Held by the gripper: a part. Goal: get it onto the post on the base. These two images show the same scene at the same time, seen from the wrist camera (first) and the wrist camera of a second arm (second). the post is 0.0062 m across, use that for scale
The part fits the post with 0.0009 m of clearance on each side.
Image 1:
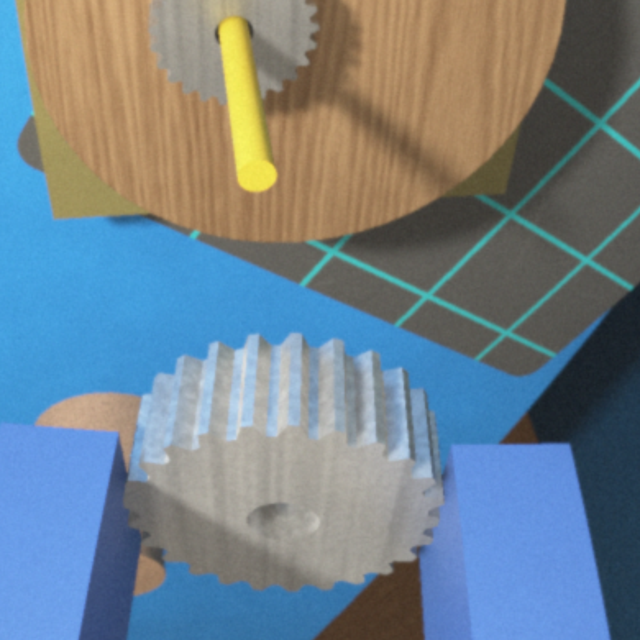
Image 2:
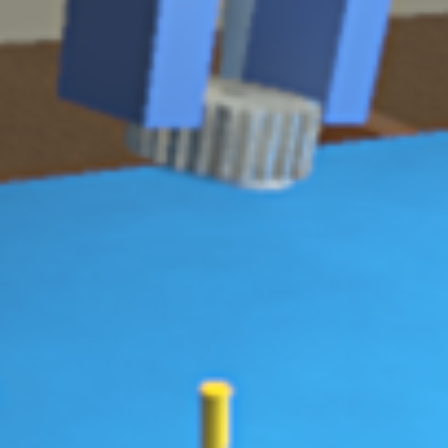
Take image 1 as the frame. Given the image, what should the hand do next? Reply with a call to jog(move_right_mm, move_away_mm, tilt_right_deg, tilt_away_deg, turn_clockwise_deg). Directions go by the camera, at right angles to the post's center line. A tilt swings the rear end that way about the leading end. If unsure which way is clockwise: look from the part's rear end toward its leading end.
jog(1.4, -2.5, 8, 3, 0)
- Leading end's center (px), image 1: [286, 435]
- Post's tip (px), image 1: [257, 176]
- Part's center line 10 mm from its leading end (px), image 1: [283, 506]
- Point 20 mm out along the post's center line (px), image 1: [270, 262]
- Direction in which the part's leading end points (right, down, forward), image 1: [0.05, -0.63, 0.77]
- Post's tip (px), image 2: [215, 388]
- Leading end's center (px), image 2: [217, 157]
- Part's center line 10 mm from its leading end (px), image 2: [225, 103]
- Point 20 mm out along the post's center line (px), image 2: [218, 299]
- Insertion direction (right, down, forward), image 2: [-0.03, 0.84, 0.55]
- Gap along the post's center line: 48 mm
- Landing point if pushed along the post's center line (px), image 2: [209, 382]
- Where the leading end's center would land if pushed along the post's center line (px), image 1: [250, 190]
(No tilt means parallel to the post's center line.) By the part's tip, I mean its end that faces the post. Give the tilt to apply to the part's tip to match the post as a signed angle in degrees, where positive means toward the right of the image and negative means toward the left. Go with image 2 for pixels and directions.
+7°
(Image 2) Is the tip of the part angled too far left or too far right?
Too far left
